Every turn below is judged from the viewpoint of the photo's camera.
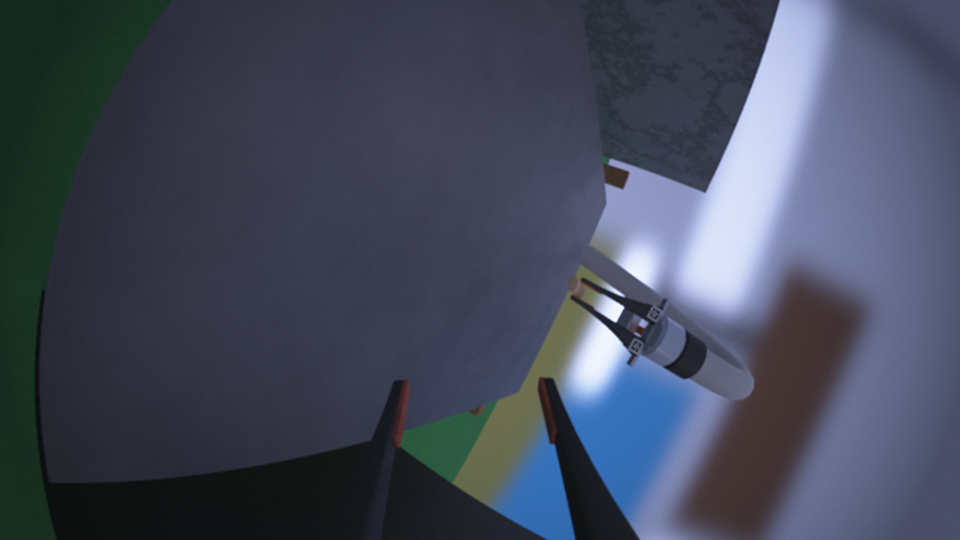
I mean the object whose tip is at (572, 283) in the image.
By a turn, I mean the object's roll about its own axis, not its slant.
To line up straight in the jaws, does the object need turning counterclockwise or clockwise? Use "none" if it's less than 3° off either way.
clockwise
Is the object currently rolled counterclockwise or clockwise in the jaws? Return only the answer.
counterclockwise
